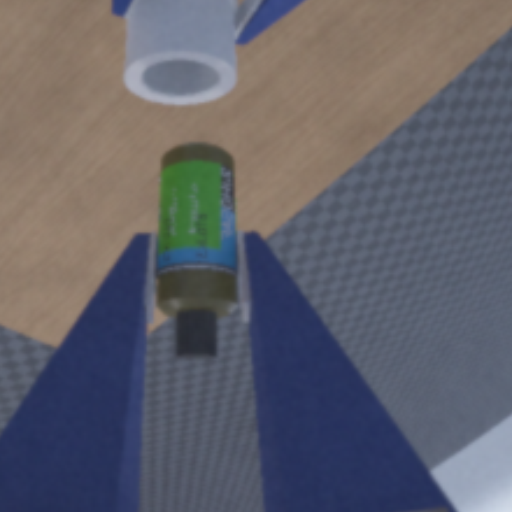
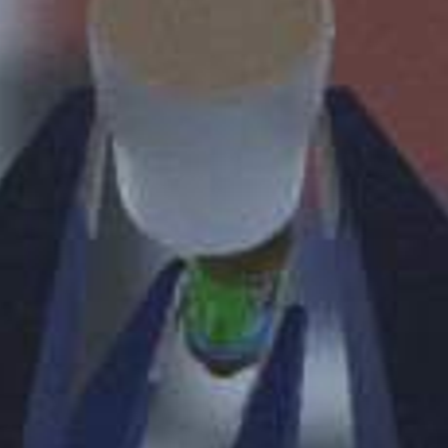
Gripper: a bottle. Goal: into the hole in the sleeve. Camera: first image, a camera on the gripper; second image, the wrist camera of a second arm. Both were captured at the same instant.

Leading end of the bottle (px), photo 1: x=197, y=156
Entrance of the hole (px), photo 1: x=180, y=80
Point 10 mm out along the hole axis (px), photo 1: x=180, y=109
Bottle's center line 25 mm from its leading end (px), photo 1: x=197, y=234
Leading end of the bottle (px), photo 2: x=243, y=226
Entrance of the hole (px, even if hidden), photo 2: x=210, y=176
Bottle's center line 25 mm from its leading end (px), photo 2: x=234, y=289
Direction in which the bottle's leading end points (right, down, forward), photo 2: [0.06, -0.70, -0.71]
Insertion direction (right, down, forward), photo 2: [0.00, -0.63, -0.77]
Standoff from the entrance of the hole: 23.1 mm
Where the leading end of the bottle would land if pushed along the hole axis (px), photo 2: x=247, y=164
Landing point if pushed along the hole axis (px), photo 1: x=197, y=87

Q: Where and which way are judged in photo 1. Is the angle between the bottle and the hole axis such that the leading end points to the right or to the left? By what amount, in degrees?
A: 1° right

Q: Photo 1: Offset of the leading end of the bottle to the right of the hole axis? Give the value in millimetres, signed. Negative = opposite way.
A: 5.2

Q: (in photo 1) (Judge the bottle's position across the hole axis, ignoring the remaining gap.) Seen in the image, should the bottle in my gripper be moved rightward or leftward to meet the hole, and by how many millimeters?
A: Leftward, 5.2 mm

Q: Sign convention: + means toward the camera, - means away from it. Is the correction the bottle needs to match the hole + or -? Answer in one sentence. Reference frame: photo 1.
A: The correction is +.

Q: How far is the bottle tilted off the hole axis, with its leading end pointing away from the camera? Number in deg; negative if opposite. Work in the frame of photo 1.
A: 6
